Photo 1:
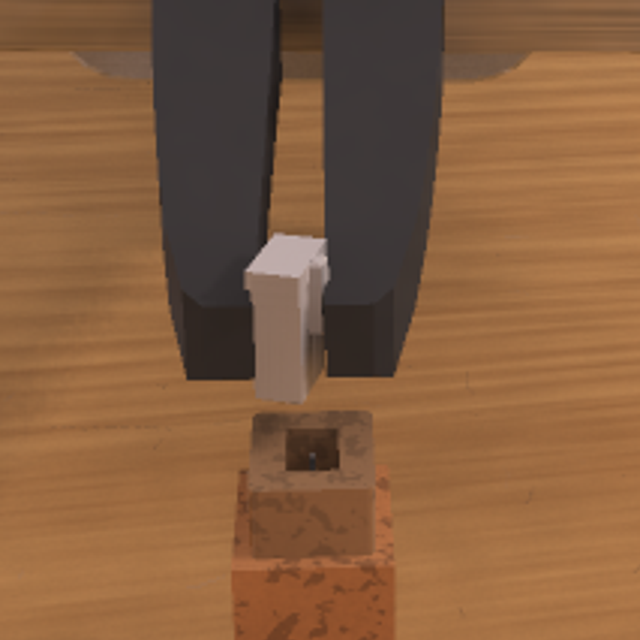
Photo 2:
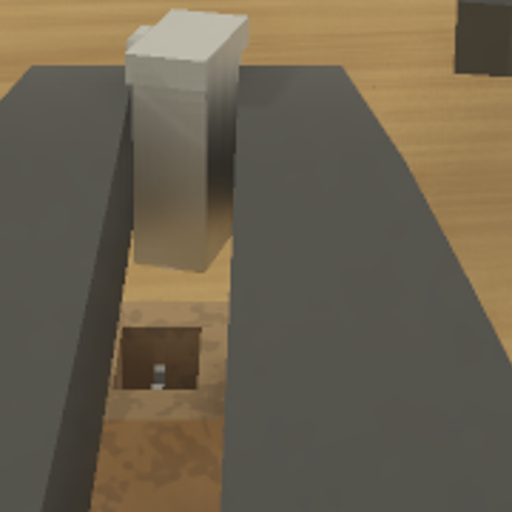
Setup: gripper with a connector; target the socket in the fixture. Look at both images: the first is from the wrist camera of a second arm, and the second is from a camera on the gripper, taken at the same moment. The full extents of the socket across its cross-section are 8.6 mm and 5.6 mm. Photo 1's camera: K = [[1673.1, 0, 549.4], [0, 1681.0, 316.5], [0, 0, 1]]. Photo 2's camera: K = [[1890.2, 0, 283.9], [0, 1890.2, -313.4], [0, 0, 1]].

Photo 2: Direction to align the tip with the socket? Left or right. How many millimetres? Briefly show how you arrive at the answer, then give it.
Tip at (189, 245), socket at (158, 357)
Gap along the axis ≈ 7.9 mm
Pushed straight in, it lands at (189, 355)
Its miss has a component of 31.0 px right
Scale that way ≈ 14.66 px/mm
Offset = 31.0 / 14.66 = 2.1 mm
Answer: left, 2.1 mm

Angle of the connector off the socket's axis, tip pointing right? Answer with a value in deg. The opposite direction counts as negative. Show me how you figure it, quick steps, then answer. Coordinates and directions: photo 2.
Tip at (189, 245)
10 mm back along its center line: (188, 104)
If it were straight, that would be at (188, 104)
The difference has a component of 0.0 px left
At about 14.93 px/mm, that's 0.0 / 14.93 = 0.0 mm
Its back end leans asin(0.0 / 10) = 0° that way
Answer: 0

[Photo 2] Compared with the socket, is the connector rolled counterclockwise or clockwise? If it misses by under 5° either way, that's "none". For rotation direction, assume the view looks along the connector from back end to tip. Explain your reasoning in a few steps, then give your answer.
Across its tip, its midline runs from (154, 241) to (224, 250)
Matched to the socket, that would run from (152, 245) to (225, 245)
So it's rolled about 16° clockwise
Answer: clockwise

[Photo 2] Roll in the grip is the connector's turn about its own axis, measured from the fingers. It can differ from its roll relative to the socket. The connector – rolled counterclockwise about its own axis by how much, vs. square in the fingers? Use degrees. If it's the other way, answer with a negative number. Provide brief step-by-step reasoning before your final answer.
Across its tip, its midline runs from (154, 241) to (224, 250)
Square in the fingers, that would run from (152, 245) to (225, 245)
So it's rolled about 16° clockwise
Answer: -16

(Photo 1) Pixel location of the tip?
(290, 385)

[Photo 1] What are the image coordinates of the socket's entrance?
(312, 449)

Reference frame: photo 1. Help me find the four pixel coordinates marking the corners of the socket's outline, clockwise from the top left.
(286, 429), (338, 428), (339, 469), (284, 471)

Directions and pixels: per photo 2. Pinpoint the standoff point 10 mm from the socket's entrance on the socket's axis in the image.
(157, 218)

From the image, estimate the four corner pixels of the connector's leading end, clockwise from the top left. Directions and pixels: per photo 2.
(173, 217), (241, 225), (205, 276), (133, 266)

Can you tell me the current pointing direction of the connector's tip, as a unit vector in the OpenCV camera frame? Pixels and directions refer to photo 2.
[0.00, 0.99, 0.15]

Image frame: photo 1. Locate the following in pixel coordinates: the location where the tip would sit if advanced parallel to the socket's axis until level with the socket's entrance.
(292, 450)

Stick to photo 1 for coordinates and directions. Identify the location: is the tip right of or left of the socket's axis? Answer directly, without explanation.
left
